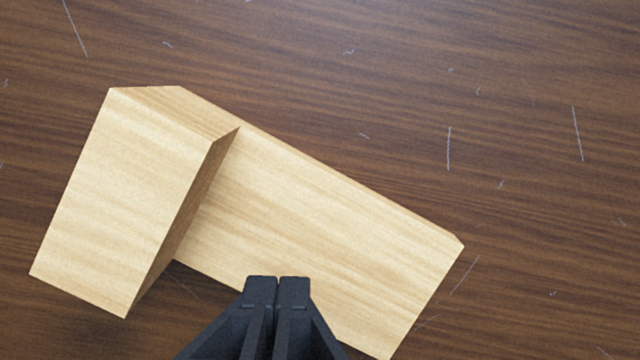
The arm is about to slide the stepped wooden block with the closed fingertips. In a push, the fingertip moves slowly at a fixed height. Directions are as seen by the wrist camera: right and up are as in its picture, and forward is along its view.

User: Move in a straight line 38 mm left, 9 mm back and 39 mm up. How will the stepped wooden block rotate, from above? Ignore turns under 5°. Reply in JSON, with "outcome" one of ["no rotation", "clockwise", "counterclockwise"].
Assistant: {"outcome": "no rotation"}
